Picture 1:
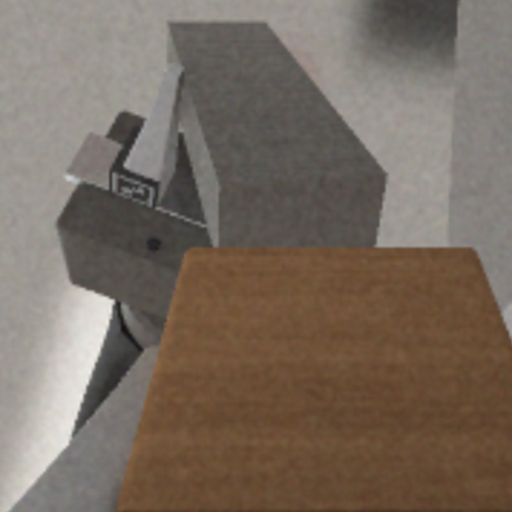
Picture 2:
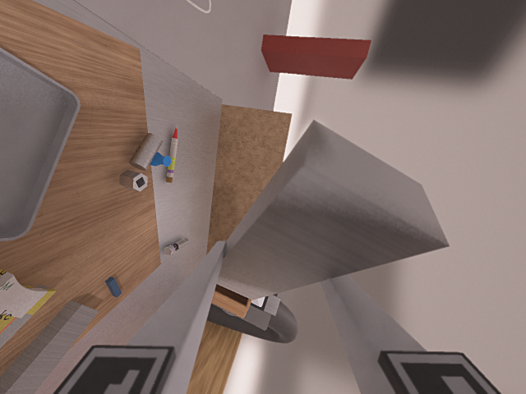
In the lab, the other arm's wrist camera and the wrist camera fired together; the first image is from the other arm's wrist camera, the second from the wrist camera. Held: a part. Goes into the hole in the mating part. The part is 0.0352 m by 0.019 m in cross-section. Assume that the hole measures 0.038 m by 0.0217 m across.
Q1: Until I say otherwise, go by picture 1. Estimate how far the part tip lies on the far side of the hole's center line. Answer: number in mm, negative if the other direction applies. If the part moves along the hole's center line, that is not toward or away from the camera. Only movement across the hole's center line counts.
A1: 3.6

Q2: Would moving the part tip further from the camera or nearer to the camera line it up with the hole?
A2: nearer

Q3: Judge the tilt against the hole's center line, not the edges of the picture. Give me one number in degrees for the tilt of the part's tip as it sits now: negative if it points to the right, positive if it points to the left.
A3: -15.7°

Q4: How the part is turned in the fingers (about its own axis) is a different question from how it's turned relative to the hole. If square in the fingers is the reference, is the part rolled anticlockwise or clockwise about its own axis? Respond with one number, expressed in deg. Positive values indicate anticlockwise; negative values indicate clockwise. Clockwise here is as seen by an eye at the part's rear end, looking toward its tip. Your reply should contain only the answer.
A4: -17.0

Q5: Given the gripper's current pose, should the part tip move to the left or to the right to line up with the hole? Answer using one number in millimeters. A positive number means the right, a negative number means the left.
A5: 4.4

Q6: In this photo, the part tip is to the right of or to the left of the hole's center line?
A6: left

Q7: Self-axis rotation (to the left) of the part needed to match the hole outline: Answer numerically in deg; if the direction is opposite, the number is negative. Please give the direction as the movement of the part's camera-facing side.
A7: 5.0

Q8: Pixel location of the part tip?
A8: x=302, y=219

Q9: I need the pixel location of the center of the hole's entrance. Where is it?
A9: x=329, y=316

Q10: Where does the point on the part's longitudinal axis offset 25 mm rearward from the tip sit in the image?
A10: x=274, y=163

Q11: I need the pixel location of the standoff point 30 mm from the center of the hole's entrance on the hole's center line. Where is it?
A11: x=324, y=212

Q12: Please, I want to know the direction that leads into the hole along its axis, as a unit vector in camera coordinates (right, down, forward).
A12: [0.00, 0.48, -0.88]

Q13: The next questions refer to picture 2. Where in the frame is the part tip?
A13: x=234, y=275

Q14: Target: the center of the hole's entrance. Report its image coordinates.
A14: x=230, y=281

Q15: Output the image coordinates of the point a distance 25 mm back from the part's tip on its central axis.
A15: x=246, y=267

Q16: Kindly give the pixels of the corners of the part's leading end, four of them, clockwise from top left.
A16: x=218, y=252, x=260, y=272, x=252, y=300, x=205, y=278

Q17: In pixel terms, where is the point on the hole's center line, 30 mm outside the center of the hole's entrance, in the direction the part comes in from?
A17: x=231, y=269

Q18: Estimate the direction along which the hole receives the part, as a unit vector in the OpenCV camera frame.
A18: [-0.14, 0.67, 0.73]

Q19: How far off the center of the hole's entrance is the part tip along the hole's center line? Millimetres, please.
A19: 32.9 mm

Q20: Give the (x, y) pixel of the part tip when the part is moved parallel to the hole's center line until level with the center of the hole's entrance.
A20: x=233, y=288

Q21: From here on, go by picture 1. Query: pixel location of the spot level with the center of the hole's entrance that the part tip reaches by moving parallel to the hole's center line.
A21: x=302, y=334

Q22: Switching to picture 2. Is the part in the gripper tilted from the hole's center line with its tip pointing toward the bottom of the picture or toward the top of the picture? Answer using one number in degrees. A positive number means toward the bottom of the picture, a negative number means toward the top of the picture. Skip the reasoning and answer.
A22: -5.6

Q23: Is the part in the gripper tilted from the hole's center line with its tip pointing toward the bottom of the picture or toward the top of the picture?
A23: up
